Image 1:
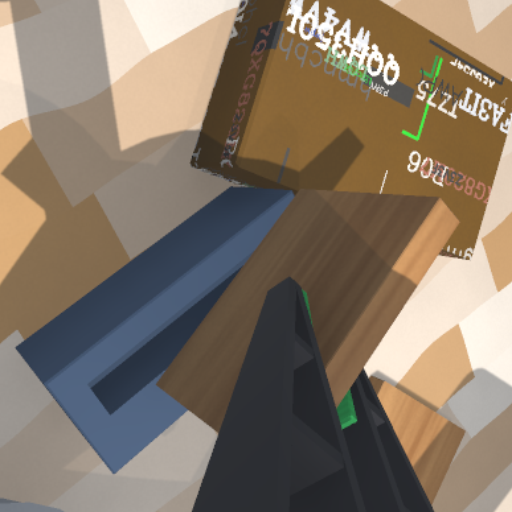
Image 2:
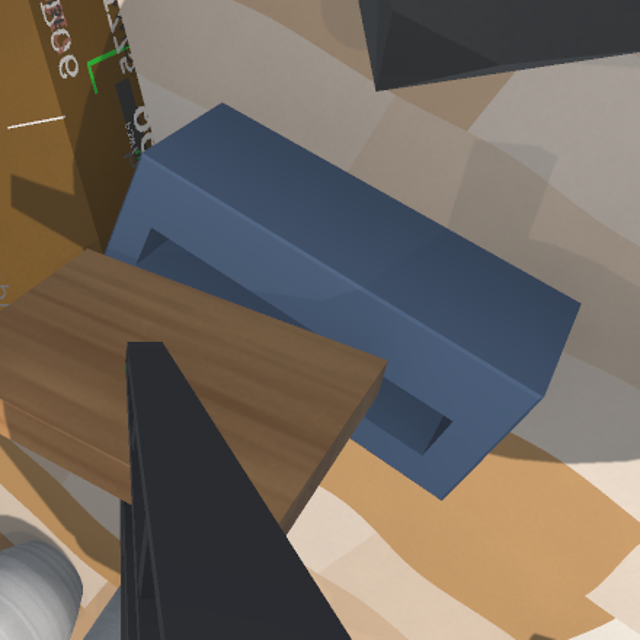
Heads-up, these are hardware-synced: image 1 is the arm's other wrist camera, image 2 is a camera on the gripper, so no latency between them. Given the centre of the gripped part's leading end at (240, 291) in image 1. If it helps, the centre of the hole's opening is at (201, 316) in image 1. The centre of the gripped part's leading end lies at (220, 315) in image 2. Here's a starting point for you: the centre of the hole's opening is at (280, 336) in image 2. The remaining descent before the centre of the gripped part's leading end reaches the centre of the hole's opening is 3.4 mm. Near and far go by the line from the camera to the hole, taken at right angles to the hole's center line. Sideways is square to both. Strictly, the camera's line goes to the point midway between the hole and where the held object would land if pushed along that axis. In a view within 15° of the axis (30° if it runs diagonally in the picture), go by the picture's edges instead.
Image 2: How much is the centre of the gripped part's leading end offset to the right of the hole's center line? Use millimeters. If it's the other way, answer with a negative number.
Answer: -9.0

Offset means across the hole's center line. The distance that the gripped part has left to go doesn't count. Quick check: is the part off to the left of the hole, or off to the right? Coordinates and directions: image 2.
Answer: It's off to the left.
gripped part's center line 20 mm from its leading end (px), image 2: (158, 377)
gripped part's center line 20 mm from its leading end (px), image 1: (293, 309)
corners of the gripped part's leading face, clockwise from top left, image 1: (299, 188), (317, 207), (177, 401), (154, 384)
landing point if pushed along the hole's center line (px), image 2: (230, 305)
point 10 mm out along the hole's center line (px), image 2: (253, 367)

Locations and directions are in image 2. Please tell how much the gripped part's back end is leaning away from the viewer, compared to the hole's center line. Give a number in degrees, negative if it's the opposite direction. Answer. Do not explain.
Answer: 0.0

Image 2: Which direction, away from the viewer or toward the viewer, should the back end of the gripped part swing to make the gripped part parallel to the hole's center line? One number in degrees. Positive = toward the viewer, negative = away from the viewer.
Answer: 0.0

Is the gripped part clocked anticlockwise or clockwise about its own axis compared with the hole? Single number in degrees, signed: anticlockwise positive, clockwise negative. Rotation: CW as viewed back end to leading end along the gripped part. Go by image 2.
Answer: 15.7

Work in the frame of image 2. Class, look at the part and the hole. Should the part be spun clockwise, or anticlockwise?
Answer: clockwise
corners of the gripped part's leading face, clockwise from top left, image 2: (88, 248), (388, 359), (378, 394), (86, 279)
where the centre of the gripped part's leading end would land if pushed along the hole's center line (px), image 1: (232, 288)
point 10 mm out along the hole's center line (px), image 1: (223, 326)

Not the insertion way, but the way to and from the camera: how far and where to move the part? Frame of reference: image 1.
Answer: 4.7 mm closer to the camera
